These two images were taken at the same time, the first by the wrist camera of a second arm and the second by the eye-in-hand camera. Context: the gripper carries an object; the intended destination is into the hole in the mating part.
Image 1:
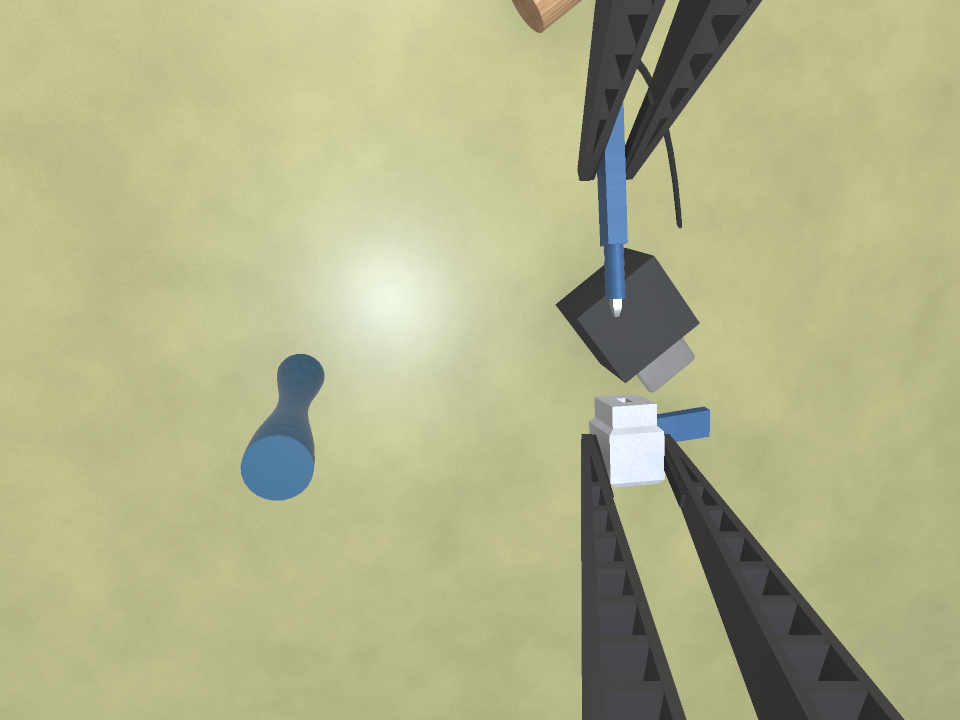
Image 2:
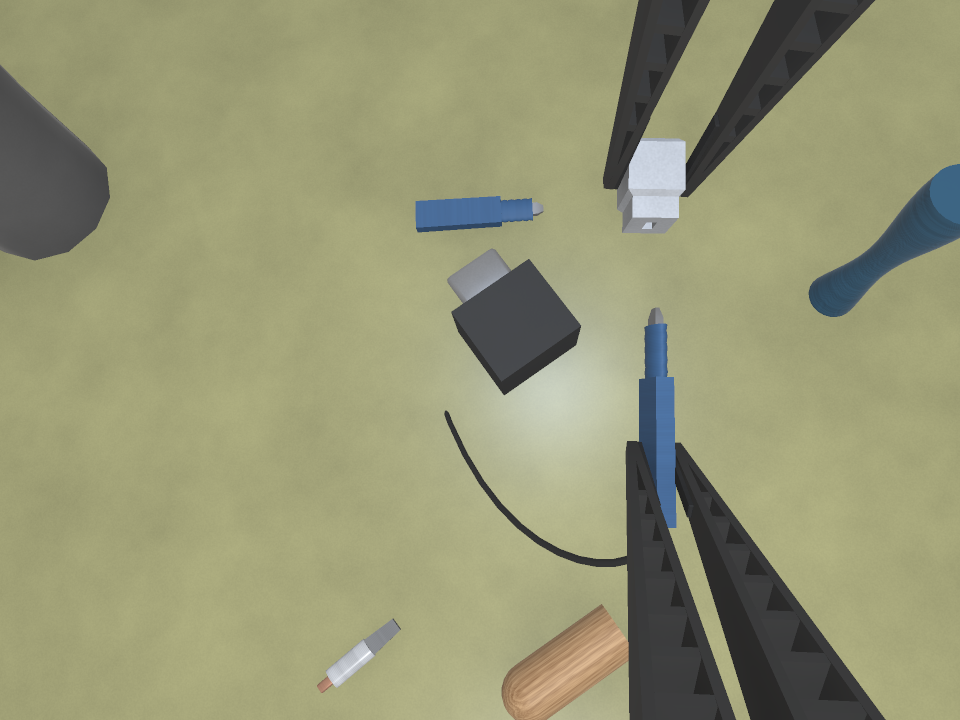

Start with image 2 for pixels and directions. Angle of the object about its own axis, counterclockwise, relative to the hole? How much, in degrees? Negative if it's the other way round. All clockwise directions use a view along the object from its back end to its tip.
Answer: -8
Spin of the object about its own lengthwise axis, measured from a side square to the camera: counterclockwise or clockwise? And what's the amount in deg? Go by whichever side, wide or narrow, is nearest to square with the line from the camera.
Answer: clockwise, 21°
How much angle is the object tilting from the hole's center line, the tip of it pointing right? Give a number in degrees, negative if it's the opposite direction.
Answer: -1
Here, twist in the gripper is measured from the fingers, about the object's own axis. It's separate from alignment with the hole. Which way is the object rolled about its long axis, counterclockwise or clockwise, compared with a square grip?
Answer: clockwise
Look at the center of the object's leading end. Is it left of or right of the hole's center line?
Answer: right
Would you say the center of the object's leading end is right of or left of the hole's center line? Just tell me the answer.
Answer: right
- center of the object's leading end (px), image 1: [616, 316]
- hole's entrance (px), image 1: [624, 400]
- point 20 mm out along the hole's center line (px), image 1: [623, 334]
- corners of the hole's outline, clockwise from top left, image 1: [615, 398], [625, 397], [633, 401], [623, 402]
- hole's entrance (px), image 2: [649, 225]
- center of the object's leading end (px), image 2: [655, 308]
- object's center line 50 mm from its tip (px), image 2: [656, 475]
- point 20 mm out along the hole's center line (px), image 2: [648, 290]
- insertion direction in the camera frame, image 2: [0.03, -1.00, 0.08]
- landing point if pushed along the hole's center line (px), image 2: [656, 225]
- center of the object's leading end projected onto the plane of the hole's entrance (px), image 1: [618, 400]
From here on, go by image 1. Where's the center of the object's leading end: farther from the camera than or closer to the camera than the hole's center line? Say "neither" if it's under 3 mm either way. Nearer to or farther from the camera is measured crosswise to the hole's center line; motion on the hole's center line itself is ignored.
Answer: neither
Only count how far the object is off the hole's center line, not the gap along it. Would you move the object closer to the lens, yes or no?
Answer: No
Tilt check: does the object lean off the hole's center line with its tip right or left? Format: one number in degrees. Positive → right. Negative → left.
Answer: 1
